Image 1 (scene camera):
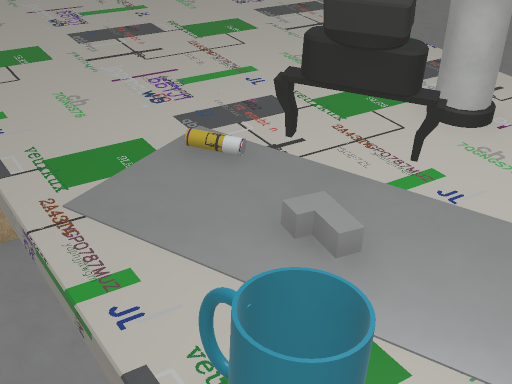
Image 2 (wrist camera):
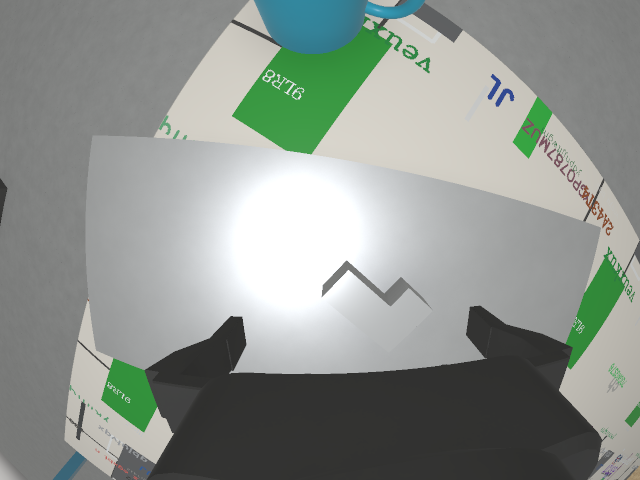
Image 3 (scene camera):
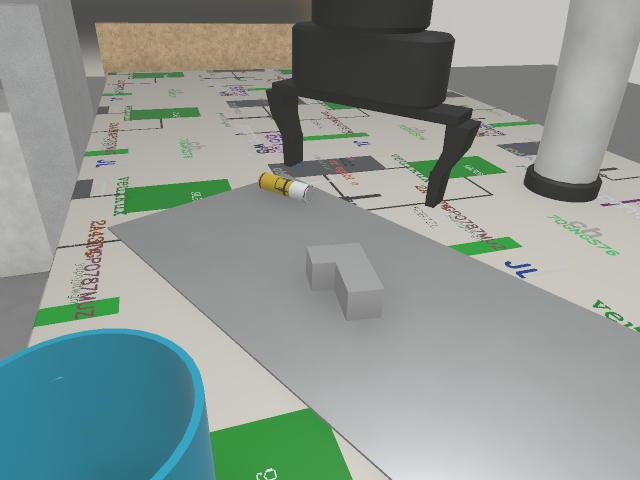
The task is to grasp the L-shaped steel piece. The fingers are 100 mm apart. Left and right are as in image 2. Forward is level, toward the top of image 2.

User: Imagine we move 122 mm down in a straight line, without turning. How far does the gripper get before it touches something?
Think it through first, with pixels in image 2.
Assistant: Path of the gripper's tip: (359, 330) to (346, 259)
Height above the table: 116 mm to -6 mm
After 116 mm, a finger hits the table at (408, 250).
Answer: About 116 mm
